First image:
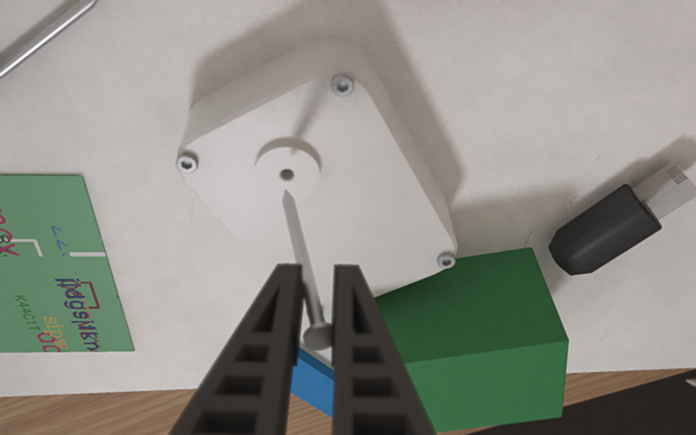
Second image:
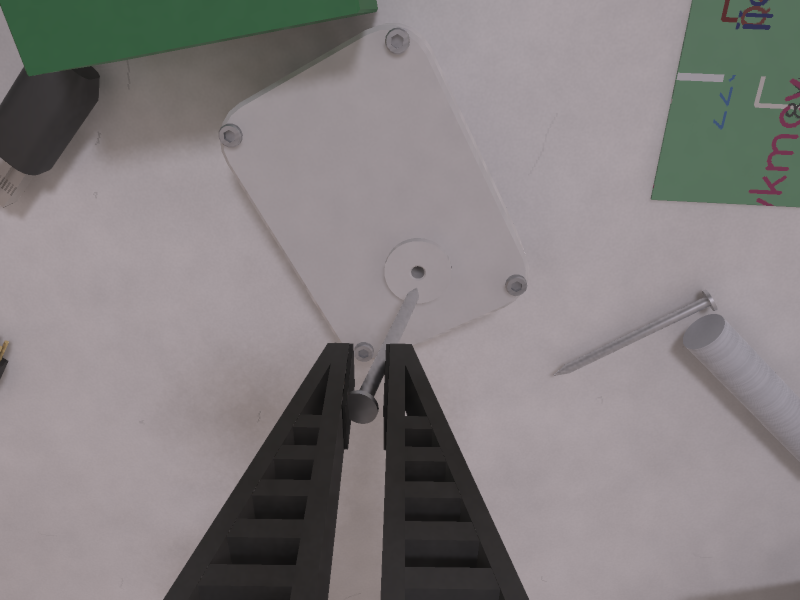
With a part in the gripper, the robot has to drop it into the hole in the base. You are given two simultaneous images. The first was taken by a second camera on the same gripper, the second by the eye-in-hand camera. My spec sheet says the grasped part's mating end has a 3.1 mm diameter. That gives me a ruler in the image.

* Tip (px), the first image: [285, 190]
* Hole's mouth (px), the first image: [287, 175]
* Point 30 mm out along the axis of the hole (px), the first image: [282, 251]
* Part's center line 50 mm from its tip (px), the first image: [320, 334]
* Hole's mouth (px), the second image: [417, 273]
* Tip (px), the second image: [416, 288]
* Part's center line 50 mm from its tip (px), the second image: [361, 404]
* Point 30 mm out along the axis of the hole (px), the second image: [413, 324]
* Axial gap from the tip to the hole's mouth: 7.9 mm
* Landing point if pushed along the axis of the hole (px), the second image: [417, 276]
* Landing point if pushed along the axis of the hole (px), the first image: [286, 172]

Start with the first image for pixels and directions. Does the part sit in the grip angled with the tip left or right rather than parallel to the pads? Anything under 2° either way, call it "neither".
Left

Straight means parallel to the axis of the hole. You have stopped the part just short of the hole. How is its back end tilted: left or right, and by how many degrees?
Right, 10°

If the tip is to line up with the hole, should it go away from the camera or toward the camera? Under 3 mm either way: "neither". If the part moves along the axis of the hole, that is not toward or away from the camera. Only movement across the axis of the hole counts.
neither

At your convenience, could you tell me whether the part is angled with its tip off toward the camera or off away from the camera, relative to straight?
Away

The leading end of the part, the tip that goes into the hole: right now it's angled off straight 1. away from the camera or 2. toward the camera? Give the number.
1

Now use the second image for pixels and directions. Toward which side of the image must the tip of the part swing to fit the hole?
Left

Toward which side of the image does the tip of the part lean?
Right
